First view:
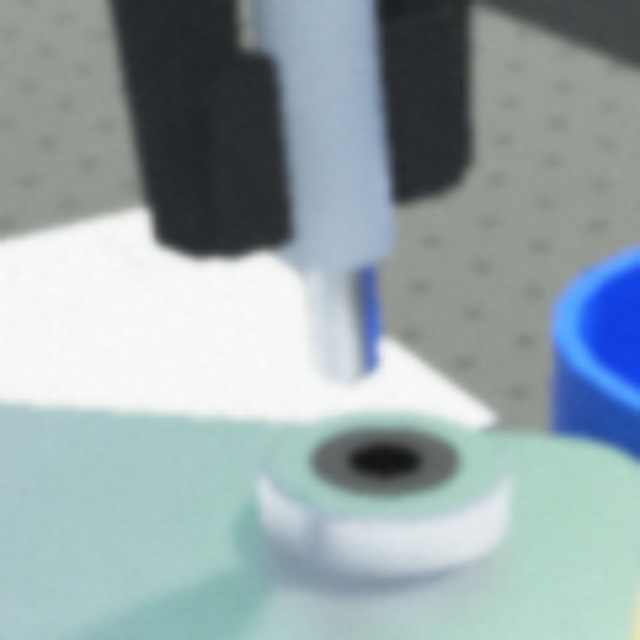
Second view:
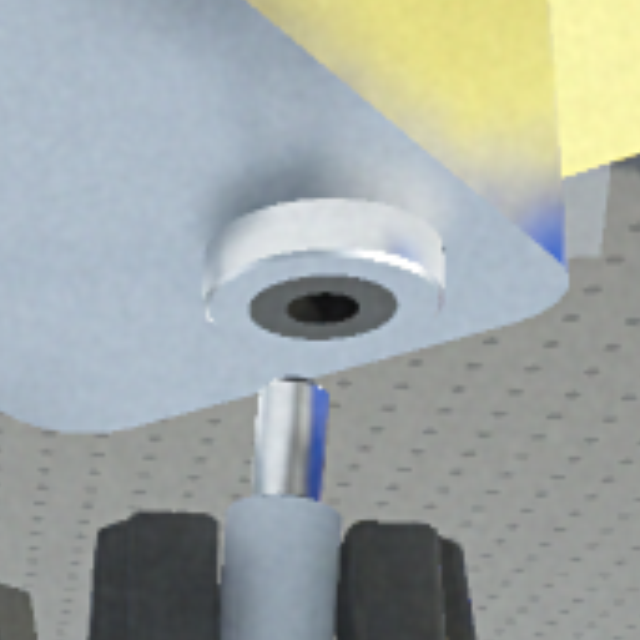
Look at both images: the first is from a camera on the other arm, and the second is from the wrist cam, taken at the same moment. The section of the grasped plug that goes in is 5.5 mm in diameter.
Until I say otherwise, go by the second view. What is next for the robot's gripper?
Swing the grasped plug's tail end 5° to the right and 3° further from the camera, pivoting on its tip. Shift the grasped plug 2 mm to the right and 2 mm further from the camera. Then guide it straight in.
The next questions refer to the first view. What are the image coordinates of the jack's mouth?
(385, 461)
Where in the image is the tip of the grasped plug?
(348, 375)
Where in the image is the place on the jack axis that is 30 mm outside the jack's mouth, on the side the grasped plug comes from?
(388, 97)
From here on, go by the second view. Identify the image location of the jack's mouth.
(322, 308)
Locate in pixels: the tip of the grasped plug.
(295, 387)
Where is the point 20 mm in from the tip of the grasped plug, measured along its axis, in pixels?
(274, 628)
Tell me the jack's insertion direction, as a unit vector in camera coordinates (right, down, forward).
[0.04, -0.94, 0.33]
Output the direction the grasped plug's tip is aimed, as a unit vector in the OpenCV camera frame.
[0.13, -0.93, 0.35]
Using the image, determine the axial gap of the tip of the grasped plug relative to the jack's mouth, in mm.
8 mm
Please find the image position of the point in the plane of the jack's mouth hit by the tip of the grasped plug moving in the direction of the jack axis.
(294, 298)
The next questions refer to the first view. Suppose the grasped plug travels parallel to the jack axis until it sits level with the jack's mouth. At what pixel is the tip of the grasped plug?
(347, 464)
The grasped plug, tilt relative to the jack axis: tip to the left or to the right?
Right
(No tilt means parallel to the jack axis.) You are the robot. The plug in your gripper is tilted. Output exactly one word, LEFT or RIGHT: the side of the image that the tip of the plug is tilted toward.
RIGHT
